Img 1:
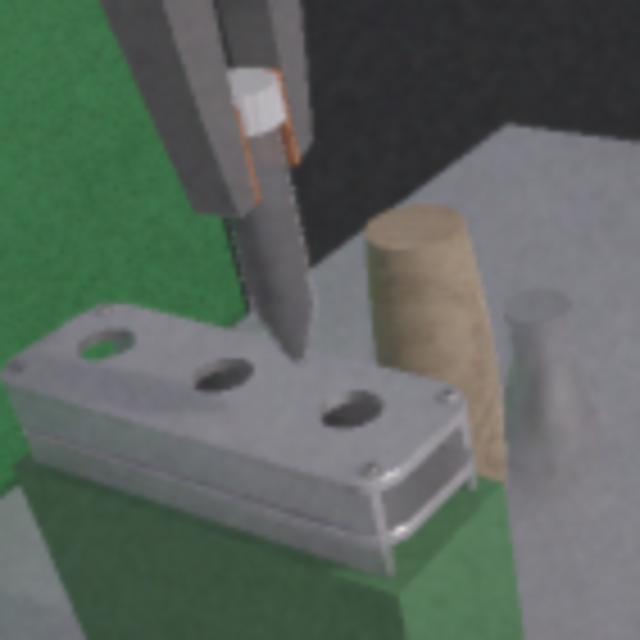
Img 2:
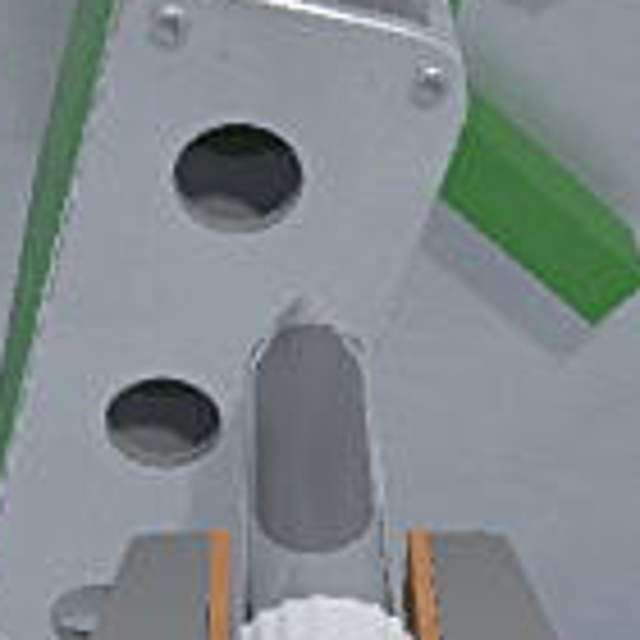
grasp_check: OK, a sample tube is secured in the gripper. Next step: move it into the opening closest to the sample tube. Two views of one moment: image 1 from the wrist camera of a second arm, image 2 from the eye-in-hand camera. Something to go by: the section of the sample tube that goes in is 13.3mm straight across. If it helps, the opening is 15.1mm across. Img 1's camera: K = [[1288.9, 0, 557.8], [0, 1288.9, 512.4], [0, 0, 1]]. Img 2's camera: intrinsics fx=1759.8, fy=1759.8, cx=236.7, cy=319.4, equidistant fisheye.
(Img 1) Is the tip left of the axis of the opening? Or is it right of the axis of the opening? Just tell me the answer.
Left
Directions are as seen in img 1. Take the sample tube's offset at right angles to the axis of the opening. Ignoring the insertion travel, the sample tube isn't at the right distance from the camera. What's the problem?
It's too close to the camera.
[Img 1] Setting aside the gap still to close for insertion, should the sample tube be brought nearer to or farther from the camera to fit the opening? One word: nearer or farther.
farther
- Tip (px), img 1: (298, 361)
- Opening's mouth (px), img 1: (350, 409)
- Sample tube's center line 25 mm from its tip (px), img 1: (272, 254)
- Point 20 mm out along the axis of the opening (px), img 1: (334, 331)
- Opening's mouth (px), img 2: (237, 179)
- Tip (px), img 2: (304, 306)
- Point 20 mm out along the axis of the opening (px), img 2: (238, 280)
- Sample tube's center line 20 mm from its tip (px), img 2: (310, 424)
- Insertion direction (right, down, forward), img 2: [0.00, -0.60, 0.80]
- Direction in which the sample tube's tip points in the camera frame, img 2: [0.00, -0.60, 0.80]
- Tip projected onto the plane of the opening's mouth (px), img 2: (299, 223)
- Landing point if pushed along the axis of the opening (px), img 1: (313, 425)
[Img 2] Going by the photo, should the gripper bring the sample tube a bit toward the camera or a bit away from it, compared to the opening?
A bit toward the camera, 6.2 mm.
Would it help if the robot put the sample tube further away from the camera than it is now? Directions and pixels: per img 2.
No
